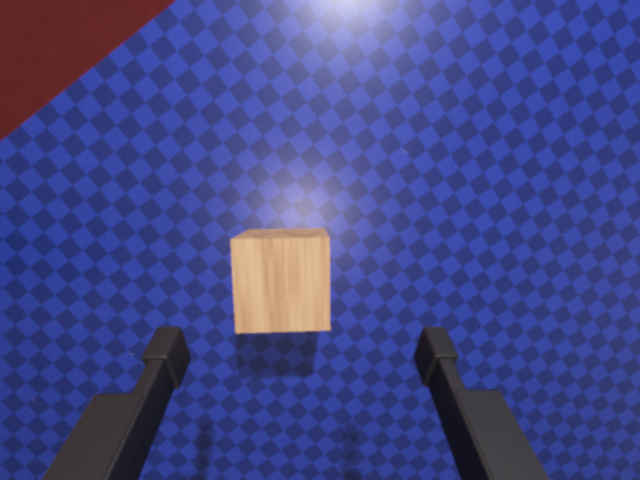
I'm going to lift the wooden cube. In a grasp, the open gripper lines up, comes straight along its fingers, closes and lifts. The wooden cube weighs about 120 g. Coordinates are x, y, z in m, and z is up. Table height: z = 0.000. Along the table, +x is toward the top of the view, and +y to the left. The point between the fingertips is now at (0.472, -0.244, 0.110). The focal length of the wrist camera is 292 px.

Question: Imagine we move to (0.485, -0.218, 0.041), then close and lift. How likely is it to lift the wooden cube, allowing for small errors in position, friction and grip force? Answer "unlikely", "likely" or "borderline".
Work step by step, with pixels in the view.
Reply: Open fingertips: (187, 273) and (340, 274)
Their height above the table: 0.041 m
Way in: clear.
The fingers overlap it by 0.023 m from their tips.
Width at the pads: 0.057 m
Once gripped, the pads press on it head-on.
Weight: about 120 g
Center of mass: (285, 273)
The pads can hold that.
Answer: likely
